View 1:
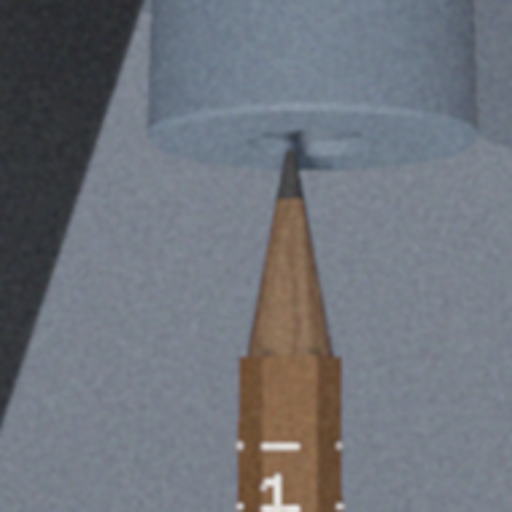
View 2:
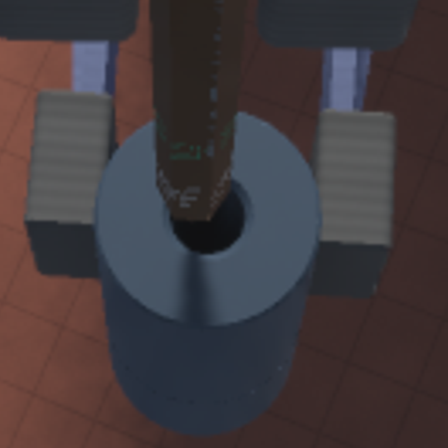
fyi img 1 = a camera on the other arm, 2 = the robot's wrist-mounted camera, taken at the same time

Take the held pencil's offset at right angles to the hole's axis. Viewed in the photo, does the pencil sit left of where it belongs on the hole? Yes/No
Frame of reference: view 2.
Yes
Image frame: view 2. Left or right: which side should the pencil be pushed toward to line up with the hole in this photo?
right
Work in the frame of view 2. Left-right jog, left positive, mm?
-2 mm
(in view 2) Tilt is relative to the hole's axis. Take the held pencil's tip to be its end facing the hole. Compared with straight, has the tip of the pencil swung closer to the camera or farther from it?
farther
